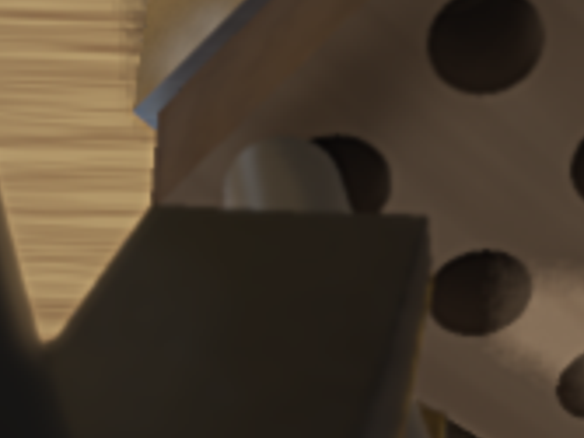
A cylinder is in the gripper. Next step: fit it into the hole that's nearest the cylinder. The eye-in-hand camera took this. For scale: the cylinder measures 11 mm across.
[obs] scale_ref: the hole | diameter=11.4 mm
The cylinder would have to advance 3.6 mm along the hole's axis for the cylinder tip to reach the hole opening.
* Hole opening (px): [334, 185]
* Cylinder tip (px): [283, 190]
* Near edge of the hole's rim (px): [328, 134]
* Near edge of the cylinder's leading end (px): [275, 137]
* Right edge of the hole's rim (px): [392, 177]
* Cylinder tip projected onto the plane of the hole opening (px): [281, 170]
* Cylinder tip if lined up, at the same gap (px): [337, 204]
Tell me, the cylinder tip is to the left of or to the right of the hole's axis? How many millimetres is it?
Left, 5.0 mm
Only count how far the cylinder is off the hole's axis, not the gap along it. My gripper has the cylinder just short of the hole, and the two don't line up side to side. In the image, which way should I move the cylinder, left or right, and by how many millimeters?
Right, 5.0 mm
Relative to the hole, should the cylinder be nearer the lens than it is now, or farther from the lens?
Farther
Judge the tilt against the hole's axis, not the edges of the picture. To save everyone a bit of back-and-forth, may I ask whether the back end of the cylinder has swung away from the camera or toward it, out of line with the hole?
Toward
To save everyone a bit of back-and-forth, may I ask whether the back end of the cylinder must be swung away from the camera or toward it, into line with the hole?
Away
